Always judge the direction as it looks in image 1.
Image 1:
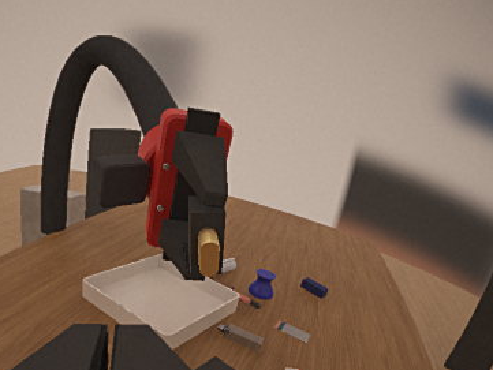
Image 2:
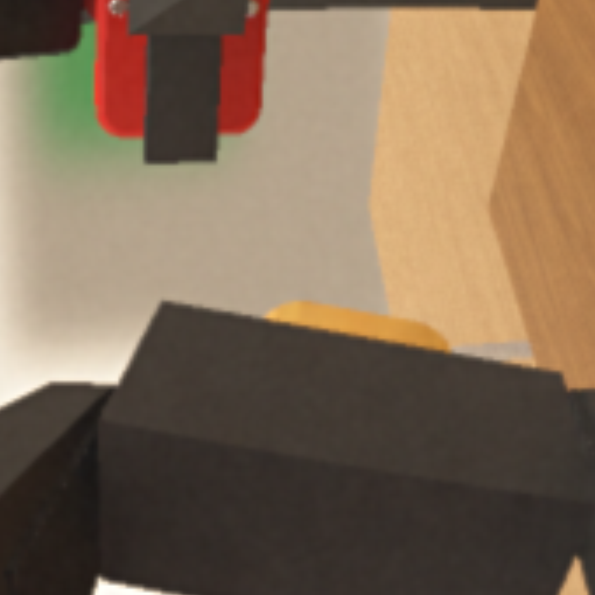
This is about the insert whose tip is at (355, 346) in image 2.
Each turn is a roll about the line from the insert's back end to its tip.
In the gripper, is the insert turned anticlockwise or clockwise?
anticlockwise

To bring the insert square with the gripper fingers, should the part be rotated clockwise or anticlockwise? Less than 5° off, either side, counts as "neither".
clockwise

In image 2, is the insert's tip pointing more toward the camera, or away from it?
away
